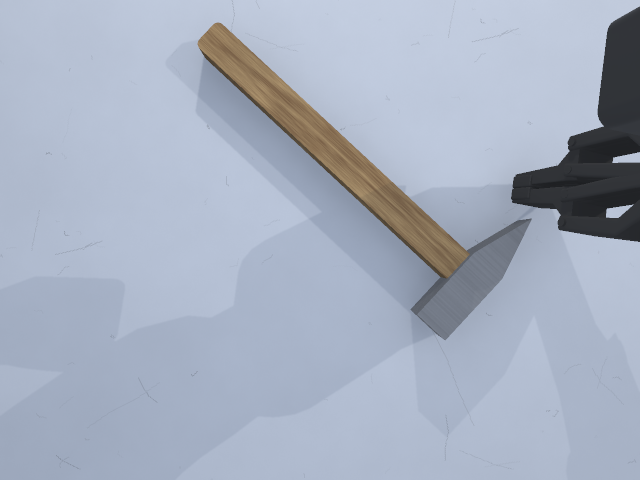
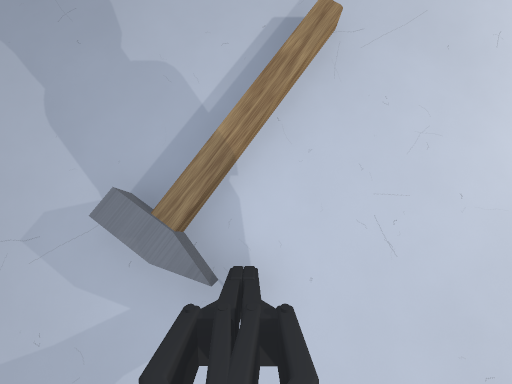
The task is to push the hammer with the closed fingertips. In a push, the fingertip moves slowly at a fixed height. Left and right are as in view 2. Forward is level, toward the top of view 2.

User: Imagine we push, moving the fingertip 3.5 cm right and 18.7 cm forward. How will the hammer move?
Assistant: It slides, and turns counterclockwise by about 10° (seen from above).

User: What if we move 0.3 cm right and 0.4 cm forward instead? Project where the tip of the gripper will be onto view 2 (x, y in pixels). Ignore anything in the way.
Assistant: [249, 279]

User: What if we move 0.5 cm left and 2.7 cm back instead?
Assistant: [235, 331]
